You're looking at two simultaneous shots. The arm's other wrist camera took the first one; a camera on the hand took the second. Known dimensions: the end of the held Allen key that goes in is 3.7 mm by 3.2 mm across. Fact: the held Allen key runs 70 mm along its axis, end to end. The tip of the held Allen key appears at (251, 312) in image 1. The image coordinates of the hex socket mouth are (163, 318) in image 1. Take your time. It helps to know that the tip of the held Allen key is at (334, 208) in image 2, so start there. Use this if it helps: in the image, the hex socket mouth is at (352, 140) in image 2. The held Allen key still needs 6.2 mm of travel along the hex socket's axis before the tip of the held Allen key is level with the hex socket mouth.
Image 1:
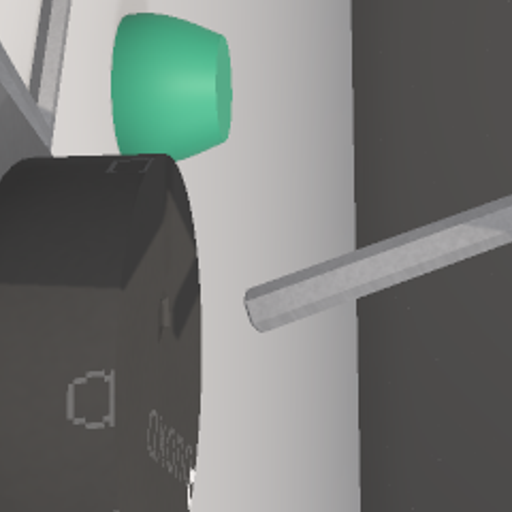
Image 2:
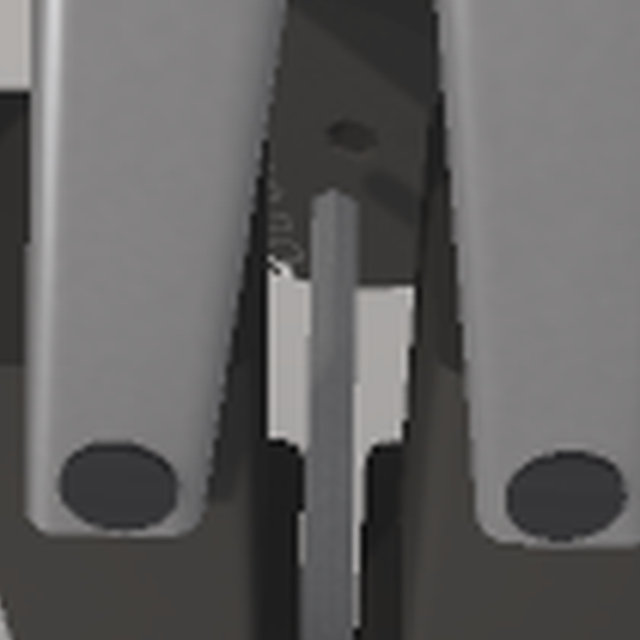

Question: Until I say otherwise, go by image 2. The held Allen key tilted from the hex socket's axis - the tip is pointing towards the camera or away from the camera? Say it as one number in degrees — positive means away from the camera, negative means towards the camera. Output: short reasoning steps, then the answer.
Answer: If it were straight, the held Allen key would be seen about 55° from end-on
It's seen about 39° from end-on
Its back end leans 55 - 39 = 16° towards the camera, so its tip points away from the camera
So: 16
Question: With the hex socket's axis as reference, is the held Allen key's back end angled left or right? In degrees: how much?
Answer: 9° right
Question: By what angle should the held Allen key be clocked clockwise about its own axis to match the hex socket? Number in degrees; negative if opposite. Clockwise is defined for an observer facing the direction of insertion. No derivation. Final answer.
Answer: -12
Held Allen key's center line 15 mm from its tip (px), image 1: (439, 244)
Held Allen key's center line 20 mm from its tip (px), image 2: (331, 403)
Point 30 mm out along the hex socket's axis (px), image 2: (258, 489)
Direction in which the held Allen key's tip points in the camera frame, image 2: [0.03, -0.83, 0.56]
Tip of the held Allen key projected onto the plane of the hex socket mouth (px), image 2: (352, 140)
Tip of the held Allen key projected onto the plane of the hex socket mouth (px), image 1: (163, 318)
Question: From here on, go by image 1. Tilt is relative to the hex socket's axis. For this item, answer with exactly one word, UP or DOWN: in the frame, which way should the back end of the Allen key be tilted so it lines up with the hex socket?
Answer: DOWN
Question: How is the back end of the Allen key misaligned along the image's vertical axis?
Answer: Tilted up
